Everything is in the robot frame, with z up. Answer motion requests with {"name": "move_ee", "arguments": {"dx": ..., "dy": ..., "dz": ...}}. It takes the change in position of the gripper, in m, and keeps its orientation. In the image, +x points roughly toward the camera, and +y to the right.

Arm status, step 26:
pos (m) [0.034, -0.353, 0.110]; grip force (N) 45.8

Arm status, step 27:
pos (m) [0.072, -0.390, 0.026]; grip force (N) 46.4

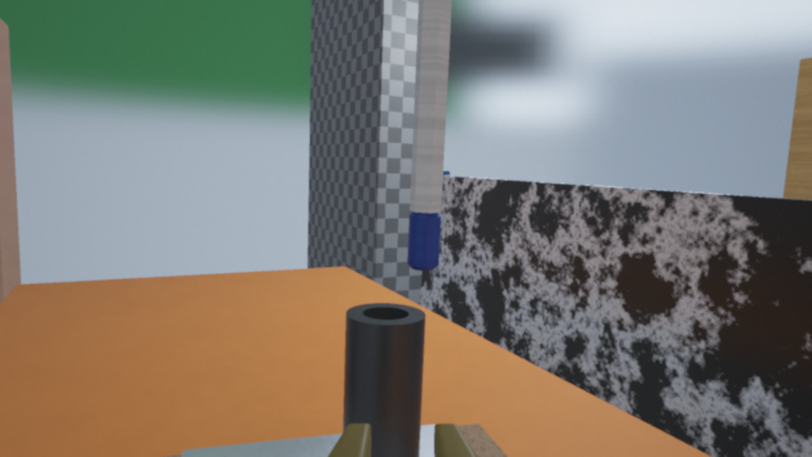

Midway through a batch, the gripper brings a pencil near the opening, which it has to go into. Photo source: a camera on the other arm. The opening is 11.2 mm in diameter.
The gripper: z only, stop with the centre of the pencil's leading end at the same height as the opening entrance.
{"name": "move_ee", "arguments": {"dx": 0.000, "dy": 0.000, "dz": -0.011}}

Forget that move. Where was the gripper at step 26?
[0.034, -0.353, 0.110]

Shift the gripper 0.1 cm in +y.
{"name": "move_ee", "arguments": {"dx": 0.000, "dy": 0.001, "dz": 0.000}}
